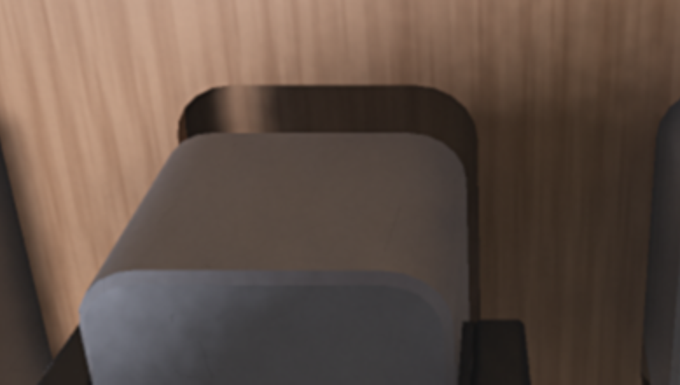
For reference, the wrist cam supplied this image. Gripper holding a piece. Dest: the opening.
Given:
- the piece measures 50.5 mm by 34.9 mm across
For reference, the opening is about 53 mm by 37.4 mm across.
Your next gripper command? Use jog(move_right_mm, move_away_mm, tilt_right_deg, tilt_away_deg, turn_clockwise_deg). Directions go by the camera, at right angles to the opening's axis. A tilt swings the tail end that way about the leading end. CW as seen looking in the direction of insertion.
jog(-0.2, -0.1, 0, 0, 0)
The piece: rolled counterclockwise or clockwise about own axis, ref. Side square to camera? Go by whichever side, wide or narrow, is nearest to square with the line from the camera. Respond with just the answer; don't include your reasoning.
counterclockwise
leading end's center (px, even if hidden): (329, 303)
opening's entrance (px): (338, 261)
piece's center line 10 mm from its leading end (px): (312, 365)
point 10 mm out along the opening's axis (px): (324, 316)
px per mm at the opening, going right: 7.6
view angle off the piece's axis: 43°
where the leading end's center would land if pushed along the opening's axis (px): (340, 262)
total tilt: 0°
